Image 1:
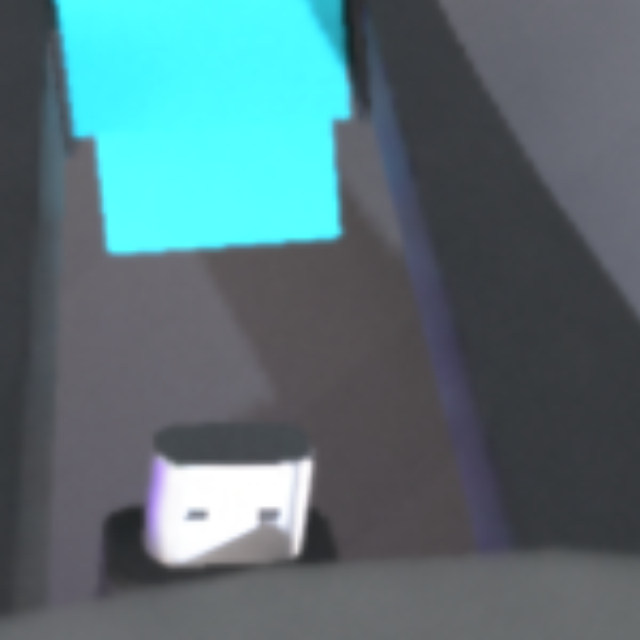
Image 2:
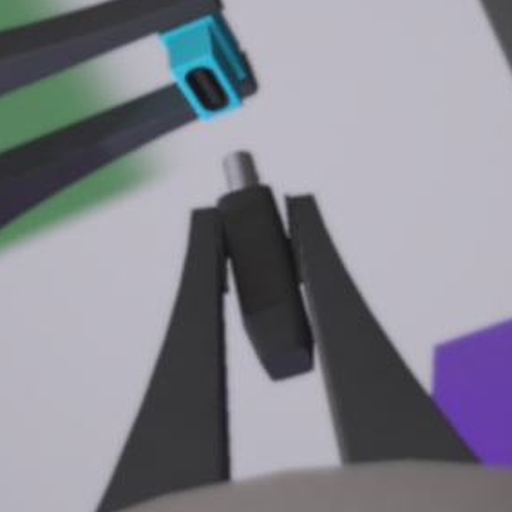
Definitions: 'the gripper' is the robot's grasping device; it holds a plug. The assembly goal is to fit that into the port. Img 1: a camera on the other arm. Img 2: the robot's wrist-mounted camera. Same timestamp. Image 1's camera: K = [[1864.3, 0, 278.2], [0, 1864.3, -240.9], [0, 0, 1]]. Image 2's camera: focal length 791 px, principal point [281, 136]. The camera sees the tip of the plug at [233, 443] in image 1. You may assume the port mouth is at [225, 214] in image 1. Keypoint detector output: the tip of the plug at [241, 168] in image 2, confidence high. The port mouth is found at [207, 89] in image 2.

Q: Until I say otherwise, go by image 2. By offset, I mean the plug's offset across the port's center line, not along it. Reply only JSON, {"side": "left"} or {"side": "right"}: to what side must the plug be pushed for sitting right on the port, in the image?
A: {"side": "left"}
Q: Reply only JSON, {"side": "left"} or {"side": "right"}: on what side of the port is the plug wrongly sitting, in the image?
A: {"side": "right"}
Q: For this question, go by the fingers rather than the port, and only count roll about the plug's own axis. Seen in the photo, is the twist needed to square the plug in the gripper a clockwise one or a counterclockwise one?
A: It's a clockwise twist.
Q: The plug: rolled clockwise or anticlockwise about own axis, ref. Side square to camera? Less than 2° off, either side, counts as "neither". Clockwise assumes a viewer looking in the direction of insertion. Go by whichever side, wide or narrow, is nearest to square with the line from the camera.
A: anticlockwise
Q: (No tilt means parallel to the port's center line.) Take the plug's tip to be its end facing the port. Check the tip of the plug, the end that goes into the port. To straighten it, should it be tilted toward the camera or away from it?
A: Away from it
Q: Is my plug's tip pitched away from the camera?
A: No.
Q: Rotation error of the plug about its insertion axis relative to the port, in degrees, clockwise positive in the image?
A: +9
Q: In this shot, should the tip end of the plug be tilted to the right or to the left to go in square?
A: It should be tilted to the right.
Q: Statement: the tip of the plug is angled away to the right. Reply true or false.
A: false
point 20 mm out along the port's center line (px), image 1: [246, 426]
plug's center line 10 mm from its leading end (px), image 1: [222, 540]
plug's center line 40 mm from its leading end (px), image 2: [285, 356]
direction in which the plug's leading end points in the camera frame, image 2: [-0.22, -0.81, 0.54]
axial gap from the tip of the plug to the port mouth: 24.6 mm
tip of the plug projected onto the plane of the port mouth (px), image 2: [228, 87]
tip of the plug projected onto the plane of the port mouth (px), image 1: [208, 189]
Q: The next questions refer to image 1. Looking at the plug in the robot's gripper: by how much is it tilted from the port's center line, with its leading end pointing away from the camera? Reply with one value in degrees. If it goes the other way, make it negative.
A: -1
